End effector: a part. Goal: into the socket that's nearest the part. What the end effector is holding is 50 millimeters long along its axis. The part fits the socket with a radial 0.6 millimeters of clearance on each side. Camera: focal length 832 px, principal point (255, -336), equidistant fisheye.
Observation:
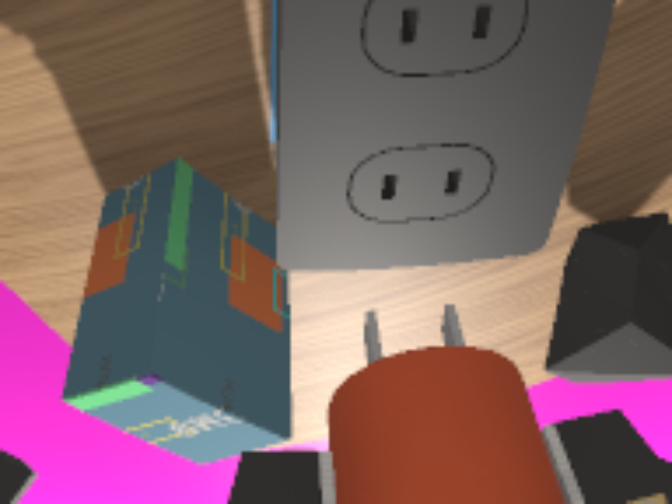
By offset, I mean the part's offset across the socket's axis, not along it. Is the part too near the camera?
Yes
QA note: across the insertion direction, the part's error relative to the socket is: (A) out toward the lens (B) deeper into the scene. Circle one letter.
A
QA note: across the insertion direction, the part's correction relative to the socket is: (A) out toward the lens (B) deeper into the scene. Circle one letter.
B
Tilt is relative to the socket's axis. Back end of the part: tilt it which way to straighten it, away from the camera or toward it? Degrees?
Away from the camera, 11°
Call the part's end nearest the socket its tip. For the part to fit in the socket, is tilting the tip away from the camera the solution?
No
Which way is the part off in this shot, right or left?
It's off to the left.
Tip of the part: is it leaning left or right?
Left.
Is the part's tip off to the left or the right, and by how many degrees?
The left, 2°
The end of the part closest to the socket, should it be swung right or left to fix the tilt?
It should be swung right.
